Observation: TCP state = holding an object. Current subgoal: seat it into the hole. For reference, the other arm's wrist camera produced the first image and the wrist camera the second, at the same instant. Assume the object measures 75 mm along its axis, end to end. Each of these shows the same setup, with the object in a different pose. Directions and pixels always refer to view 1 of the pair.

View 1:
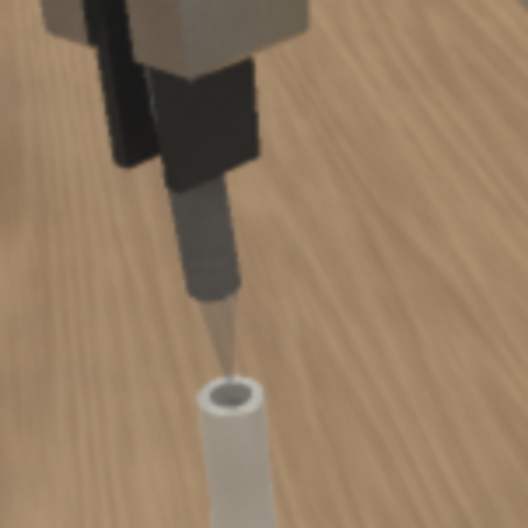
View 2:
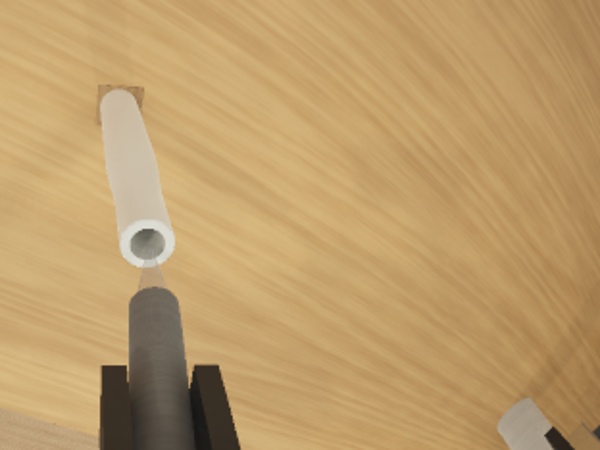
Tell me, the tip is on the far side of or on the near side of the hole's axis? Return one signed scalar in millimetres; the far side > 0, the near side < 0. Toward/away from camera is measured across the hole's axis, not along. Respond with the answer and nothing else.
-0.1

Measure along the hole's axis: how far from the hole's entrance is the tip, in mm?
4.1 mm

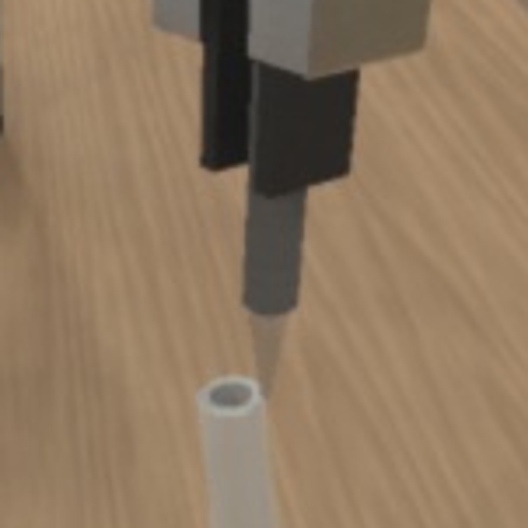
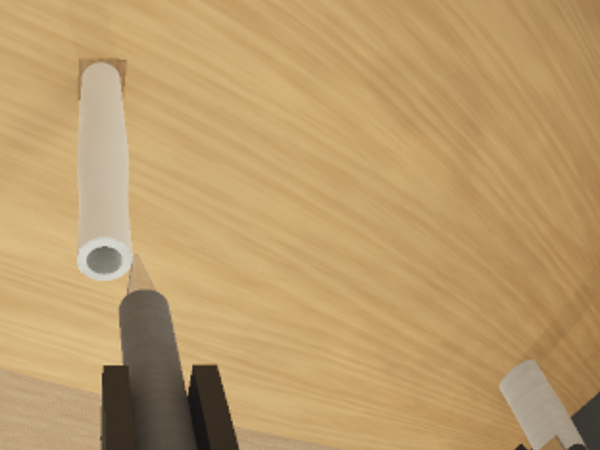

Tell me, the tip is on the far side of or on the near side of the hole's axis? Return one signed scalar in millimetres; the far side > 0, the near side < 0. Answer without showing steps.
-4.8

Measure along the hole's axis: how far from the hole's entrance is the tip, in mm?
1.7 mm

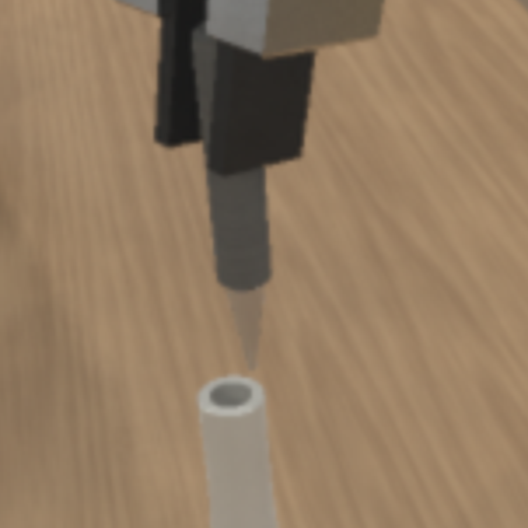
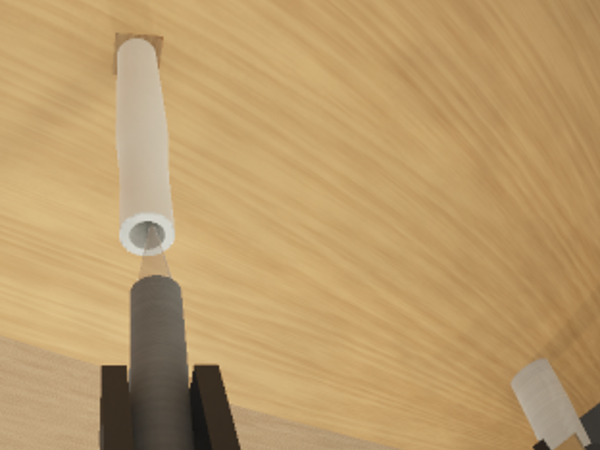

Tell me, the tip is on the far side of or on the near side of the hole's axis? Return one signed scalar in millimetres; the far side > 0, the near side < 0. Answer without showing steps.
+3.0

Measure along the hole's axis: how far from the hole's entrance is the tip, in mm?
4.4 mm

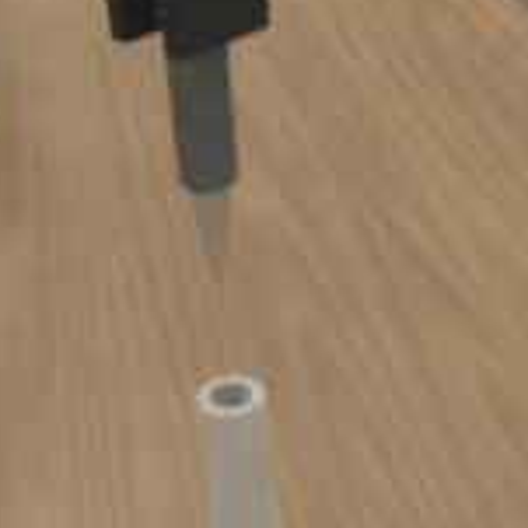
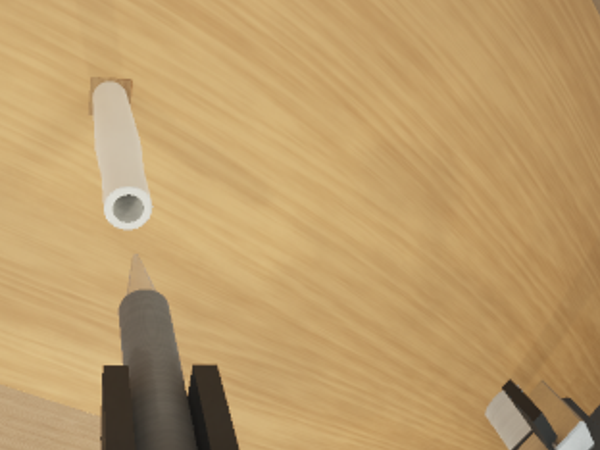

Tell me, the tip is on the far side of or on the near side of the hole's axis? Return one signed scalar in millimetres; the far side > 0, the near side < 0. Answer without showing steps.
0.0

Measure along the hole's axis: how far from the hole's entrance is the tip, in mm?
28.6 mm
